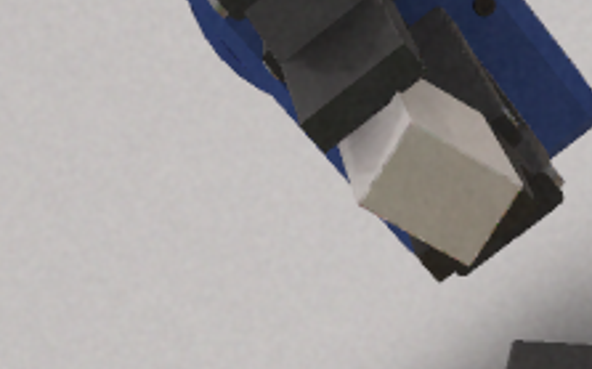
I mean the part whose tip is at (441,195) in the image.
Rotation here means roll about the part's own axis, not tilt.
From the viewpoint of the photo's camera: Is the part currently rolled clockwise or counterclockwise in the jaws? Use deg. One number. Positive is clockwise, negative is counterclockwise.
-19.3

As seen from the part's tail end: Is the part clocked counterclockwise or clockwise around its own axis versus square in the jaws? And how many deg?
19.3° clockwise
